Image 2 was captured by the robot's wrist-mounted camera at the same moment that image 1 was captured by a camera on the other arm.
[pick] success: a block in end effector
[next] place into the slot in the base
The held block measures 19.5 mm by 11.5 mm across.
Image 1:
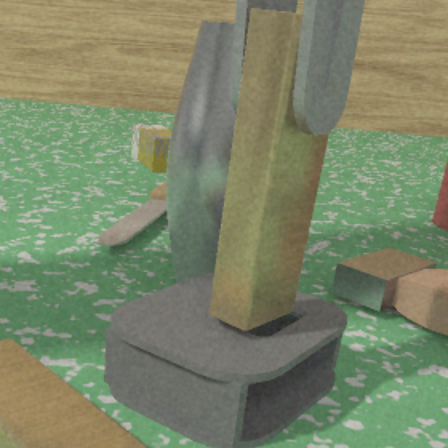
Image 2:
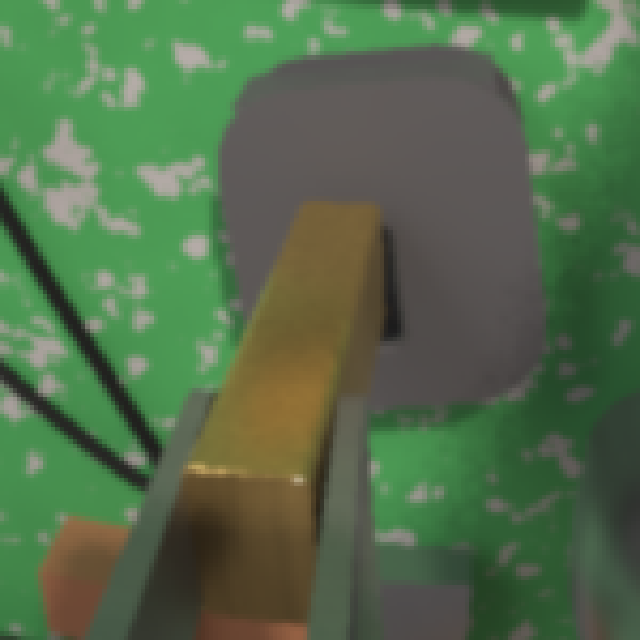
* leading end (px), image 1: x=251, y=312
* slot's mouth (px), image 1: x=263, y=315
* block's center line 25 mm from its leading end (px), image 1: x=269, y=208
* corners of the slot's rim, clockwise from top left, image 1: x=218, y=319, x=263, y=297, x=306, y=312, x=264, y=336
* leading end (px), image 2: x=342, y=262
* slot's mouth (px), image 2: x=351, y=291
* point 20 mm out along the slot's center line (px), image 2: x=337, y=361
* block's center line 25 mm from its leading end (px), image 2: x=316, y=351
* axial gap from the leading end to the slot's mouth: 2.8 mm
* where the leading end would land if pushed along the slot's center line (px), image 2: x=344, y=254
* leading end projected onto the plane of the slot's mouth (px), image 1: x=250, y=323
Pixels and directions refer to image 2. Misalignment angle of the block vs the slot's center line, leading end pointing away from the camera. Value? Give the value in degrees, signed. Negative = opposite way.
0
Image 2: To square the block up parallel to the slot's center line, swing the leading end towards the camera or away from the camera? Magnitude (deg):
0°
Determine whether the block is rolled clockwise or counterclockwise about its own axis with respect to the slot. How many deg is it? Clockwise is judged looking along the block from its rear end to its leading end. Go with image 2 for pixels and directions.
clockwise, 6°
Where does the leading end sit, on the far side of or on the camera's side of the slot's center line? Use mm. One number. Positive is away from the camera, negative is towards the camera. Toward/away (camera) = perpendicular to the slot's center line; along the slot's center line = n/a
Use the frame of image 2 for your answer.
-5.9
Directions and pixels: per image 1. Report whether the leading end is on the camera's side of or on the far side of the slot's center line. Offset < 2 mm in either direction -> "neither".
camera's side
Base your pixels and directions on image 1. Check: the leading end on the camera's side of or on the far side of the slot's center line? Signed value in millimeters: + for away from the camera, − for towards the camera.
-5.5
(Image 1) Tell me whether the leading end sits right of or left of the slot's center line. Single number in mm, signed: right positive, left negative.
-2.9
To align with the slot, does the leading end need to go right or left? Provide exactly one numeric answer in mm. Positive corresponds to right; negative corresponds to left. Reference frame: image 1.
2.9
